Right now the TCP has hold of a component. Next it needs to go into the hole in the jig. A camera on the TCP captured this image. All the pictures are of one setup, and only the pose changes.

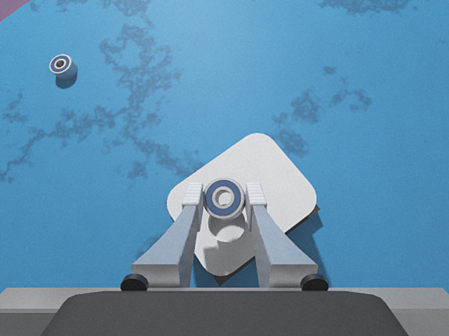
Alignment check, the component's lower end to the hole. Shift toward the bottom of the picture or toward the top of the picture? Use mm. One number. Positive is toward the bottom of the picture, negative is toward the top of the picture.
9.2

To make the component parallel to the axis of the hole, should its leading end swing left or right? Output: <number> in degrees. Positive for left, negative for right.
5.4

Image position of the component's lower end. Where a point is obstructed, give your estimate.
(226, 199)

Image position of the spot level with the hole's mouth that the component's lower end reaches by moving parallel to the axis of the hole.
(227, 203)

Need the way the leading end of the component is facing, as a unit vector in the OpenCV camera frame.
[0.18, 0.26, 0.95]

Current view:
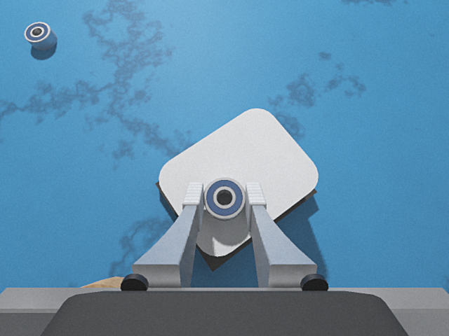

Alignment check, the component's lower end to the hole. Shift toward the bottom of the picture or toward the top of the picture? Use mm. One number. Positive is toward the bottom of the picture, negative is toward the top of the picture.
0.0

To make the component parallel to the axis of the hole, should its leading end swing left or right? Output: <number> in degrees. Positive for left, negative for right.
0.1

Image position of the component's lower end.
(224, 200)

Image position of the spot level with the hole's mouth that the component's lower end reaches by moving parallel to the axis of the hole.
(224, 200)

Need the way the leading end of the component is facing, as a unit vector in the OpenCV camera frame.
[0.00, 0.27, 0.96]

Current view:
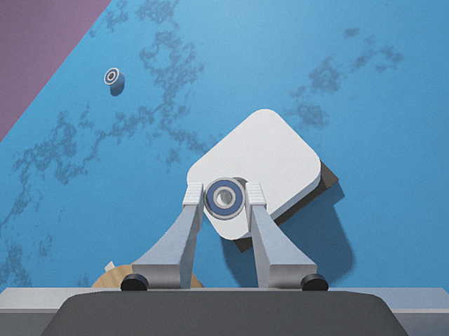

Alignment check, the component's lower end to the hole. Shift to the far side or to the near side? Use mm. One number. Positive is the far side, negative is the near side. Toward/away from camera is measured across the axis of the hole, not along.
3.2

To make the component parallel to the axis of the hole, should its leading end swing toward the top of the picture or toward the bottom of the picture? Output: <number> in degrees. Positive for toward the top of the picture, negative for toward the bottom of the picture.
9.1

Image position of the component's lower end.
(224, 200)

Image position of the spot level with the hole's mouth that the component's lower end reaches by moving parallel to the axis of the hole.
(238, 203)

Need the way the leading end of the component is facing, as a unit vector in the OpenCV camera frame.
[0.00, 0.27, 0.96]
